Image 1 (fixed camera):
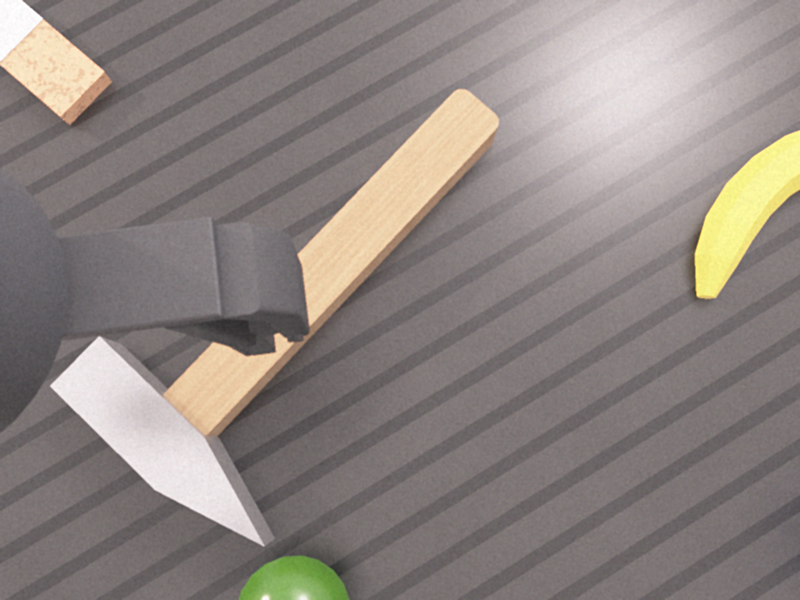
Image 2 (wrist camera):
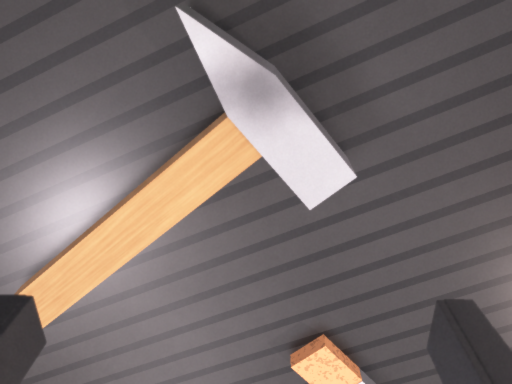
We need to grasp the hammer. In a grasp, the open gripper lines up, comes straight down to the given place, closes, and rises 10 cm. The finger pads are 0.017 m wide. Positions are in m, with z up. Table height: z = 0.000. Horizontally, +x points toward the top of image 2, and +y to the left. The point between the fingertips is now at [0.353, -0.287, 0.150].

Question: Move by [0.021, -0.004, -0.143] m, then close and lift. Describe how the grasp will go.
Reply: It swings in the fingers, since they grip too far from its center of mass.

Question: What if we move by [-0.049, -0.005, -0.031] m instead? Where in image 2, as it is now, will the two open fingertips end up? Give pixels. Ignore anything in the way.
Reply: [118, 360] and [394, 364]

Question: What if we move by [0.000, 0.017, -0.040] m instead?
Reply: [49, 243] and [344, 245]
